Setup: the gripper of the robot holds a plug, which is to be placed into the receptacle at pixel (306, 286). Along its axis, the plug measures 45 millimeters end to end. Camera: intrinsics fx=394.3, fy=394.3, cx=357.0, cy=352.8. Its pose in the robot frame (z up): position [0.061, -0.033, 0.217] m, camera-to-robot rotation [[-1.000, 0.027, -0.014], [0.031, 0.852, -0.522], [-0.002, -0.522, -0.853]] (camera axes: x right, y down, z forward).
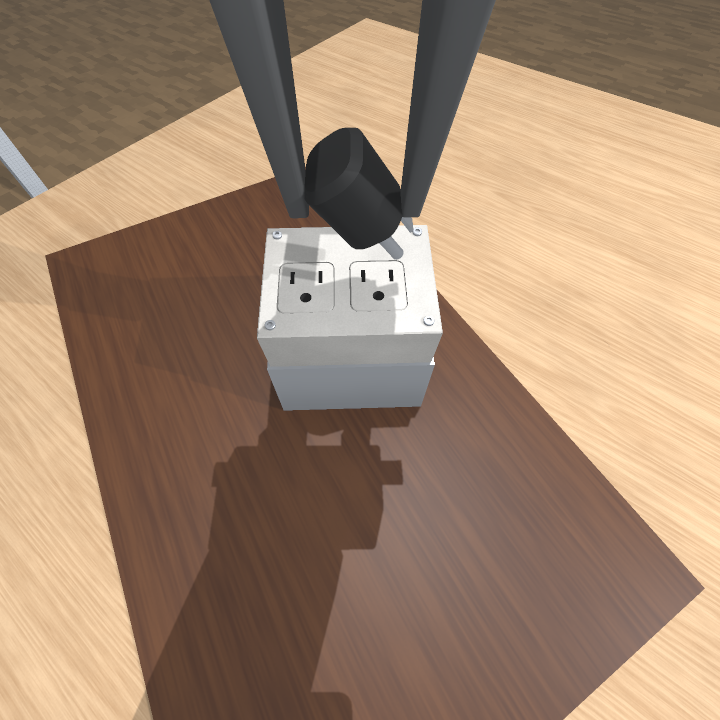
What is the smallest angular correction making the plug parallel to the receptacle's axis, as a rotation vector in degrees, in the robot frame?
[-1, -34, 3]

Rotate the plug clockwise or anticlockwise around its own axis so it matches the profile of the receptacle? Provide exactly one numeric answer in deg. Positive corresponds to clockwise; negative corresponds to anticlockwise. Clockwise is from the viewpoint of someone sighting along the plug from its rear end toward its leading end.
-1

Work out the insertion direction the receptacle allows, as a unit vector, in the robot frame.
[0.00, -0.09, -1.00]

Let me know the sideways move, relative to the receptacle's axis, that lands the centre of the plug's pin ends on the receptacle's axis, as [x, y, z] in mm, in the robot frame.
[38.7, -0.2, 0.0]

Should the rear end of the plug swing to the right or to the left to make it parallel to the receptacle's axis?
Right

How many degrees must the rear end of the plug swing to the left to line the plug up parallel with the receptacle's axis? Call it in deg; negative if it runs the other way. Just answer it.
-34
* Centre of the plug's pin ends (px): (397, 243)
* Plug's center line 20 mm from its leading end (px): (370, 210)
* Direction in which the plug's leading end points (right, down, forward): [0.56, 0.36, 0.75]
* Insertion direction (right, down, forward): [0.00, 0.44, 0.90]
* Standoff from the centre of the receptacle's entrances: 27.1 mm
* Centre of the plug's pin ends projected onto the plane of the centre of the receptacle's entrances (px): (392, 284)
